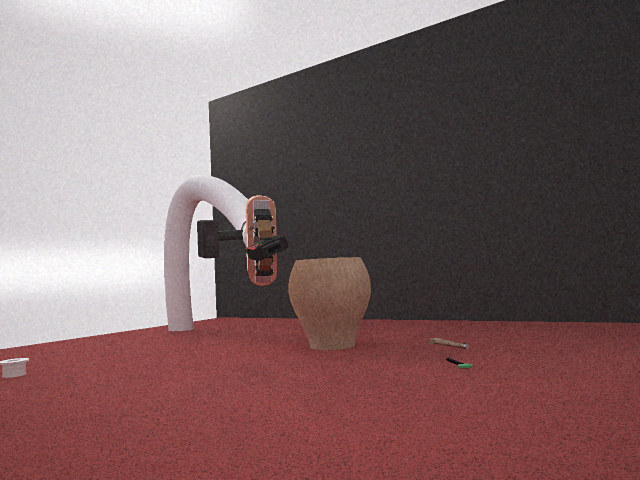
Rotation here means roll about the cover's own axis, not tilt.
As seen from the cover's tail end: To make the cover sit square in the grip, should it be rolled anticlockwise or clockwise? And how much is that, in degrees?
Anticlockwise, 19°

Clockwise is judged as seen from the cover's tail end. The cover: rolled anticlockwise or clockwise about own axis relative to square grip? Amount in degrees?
Clockwise, 19°

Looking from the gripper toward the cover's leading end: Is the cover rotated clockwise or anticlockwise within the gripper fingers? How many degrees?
Clockwise, 19°
